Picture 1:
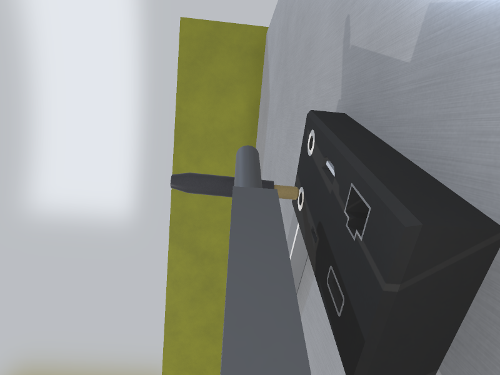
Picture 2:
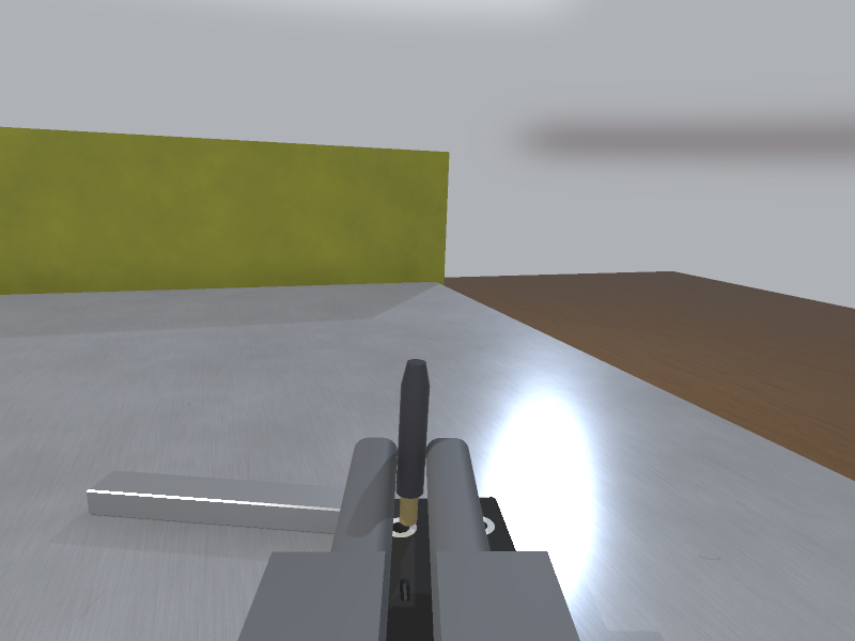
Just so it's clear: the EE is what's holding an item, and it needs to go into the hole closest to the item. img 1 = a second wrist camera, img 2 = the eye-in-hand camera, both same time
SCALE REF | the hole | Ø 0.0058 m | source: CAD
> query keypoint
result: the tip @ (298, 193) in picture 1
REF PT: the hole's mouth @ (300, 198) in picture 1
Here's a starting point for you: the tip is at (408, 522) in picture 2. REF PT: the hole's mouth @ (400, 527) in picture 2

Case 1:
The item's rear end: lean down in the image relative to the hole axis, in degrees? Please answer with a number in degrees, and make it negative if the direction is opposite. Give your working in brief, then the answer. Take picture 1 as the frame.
Tip at (298, 193)
50 mm back along its center line: (177, 181)
If it were straight, that would be at (177, 183)
The difference has a component of 2.1 px up in the image
At about 2.45 px/mm, that's 2.1 / 2.45 = 0.9 mm
Its rear end leans asin(0.9 / 50) = 1° that way, so its tip points down in the image
Answer: -1
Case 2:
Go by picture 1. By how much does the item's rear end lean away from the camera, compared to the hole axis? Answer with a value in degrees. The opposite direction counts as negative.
-1
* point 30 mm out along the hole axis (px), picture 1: (229, 193)
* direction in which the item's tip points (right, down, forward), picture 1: [0.99, 0.10, 0.08]
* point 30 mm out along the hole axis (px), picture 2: (402, 438)
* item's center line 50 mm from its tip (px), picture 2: (416, 370)
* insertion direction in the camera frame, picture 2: [-0.03, 0.97, 0.24]
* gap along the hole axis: 1.5 mm
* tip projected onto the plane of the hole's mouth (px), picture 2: (407, 527)
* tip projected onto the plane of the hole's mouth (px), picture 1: (301, 193)
